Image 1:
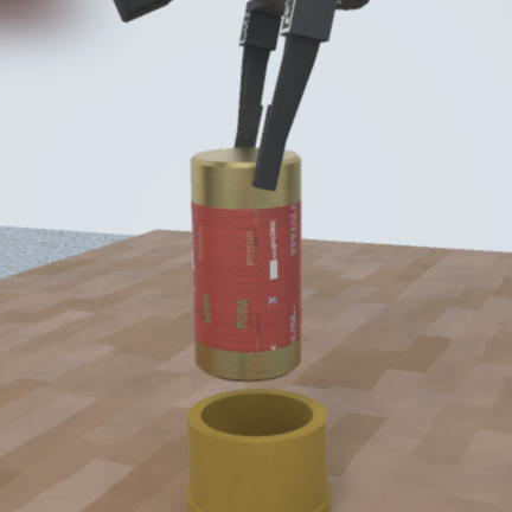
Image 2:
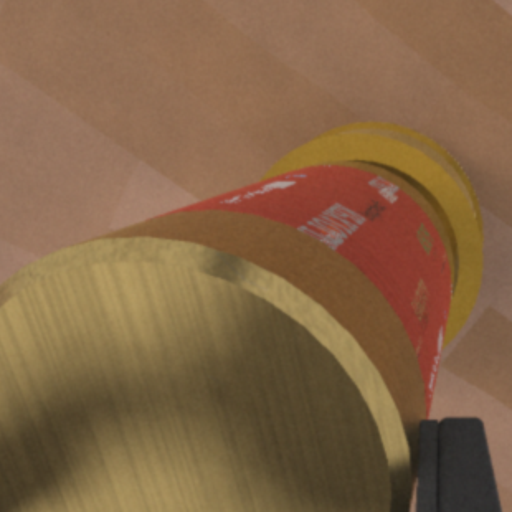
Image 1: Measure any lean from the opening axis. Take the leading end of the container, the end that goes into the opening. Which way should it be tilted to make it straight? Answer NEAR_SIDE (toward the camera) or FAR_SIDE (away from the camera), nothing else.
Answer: NEAR_SIDE
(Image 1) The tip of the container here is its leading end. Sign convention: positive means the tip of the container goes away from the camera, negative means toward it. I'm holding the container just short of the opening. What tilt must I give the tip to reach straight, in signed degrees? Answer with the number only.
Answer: -3
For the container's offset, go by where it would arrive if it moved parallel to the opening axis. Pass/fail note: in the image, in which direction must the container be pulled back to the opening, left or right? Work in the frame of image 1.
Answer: Right
